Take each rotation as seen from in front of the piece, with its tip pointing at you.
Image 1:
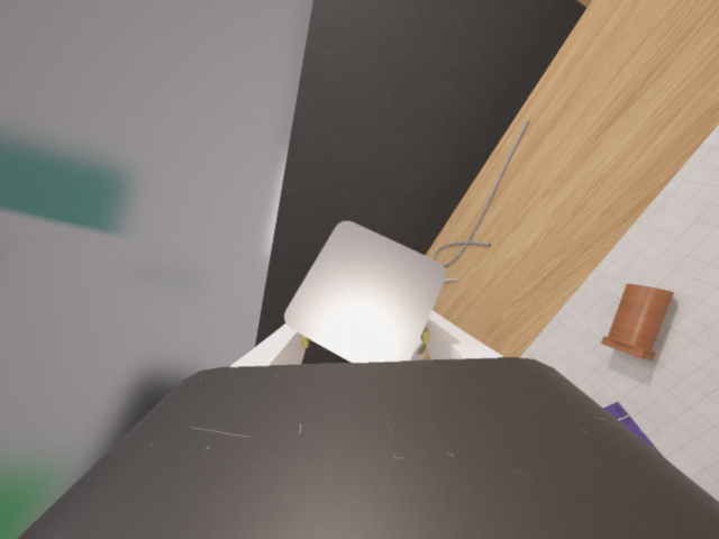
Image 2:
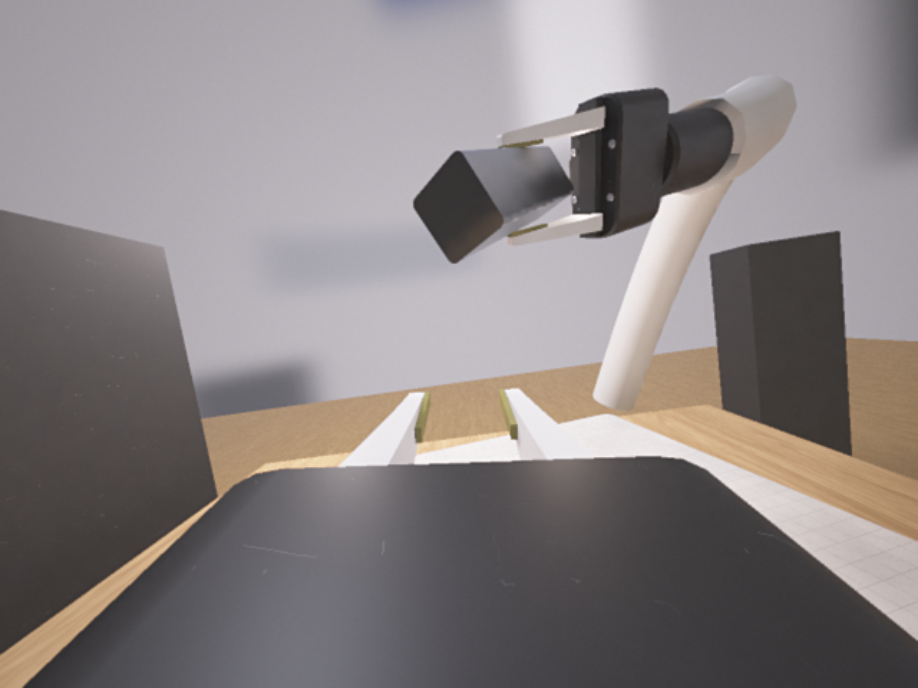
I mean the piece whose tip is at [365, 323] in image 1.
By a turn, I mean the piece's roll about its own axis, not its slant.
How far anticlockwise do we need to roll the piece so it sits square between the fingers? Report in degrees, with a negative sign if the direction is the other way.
-29
